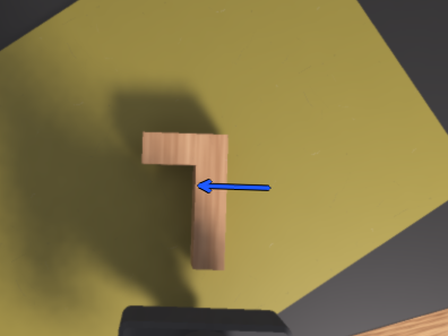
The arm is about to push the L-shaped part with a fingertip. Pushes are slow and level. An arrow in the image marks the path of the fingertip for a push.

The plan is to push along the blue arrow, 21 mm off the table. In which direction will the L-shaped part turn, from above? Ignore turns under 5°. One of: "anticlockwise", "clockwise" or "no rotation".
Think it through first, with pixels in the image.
The push goes from (268, 188) to (200, 185).
In the image, it goes mostly left.
The center of mass is at (197, 186).
The push's line passes through the center of mass.
Pushing left, through the center of mass, slides it with almost no turn.
Answer: no rotation
